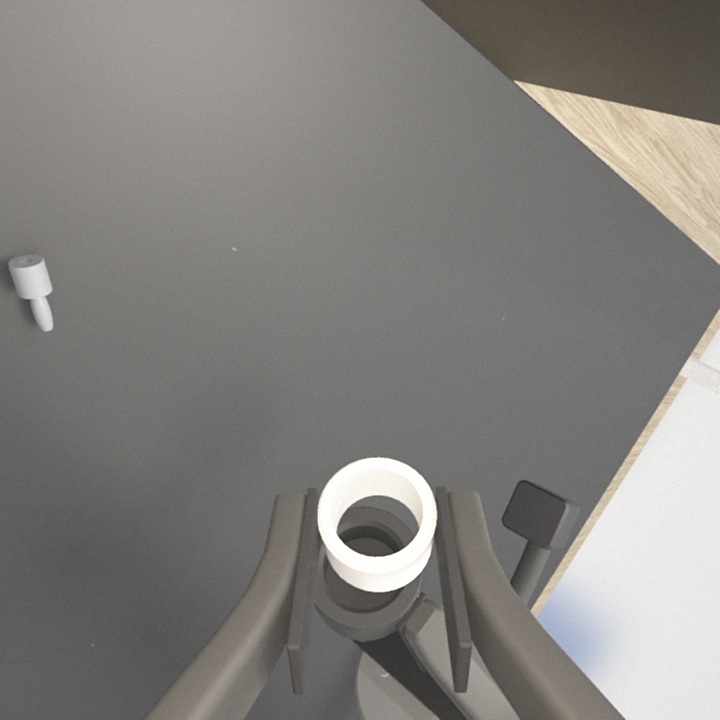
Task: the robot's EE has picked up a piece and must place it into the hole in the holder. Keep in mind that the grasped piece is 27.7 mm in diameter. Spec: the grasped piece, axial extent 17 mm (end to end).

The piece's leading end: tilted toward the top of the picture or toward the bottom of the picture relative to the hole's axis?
down
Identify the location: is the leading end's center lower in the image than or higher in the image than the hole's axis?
lower
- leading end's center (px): (378, 535)
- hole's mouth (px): (363, 564)
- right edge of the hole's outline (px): (403, 564)
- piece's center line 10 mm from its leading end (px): (377, 521)
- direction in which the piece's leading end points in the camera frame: [0.03, 0.58, 0.81]
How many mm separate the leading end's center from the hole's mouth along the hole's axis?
Unclear from nearly end-on: about 39 to 60 mm. A look from the side would settle it.
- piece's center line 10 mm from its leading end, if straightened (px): (377, 522)
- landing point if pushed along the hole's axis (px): (378, 584)
